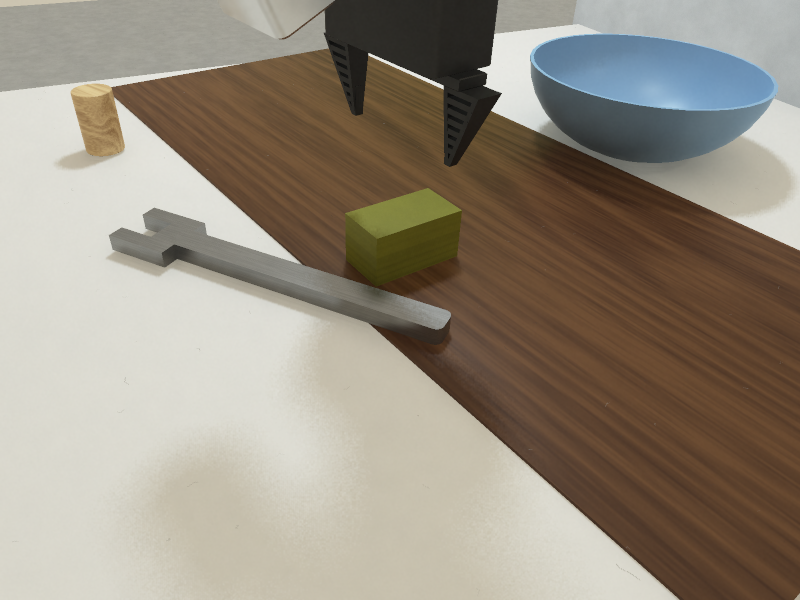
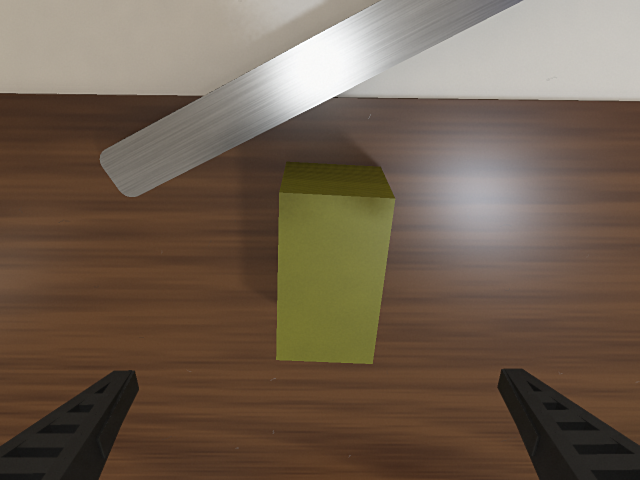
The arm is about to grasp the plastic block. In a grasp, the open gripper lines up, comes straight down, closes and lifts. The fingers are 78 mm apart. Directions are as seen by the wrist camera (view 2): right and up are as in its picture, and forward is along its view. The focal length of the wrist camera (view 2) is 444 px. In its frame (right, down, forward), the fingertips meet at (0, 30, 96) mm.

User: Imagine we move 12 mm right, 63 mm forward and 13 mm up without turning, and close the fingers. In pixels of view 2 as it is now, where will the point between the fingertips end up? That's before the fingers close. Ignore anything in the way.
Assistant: (353, 287)

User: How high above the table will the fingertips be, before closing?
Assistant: 23 mm

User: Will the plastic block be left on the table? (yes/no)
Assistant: no

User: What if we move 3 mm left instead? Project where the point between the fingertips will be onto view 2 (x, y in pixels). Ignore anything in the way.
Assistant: (305, 378)

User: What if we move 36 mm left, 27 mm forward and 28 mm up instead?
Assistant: (188, 248)

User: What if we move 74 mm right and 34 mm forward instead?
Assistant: (573, 342)

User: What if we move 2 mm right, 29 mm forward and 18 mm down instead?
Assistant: (324, 408)

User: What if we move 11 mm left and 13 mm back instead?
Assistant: (259, 401)

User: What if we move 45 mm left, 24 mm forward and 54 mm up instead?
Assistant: (151, 152)
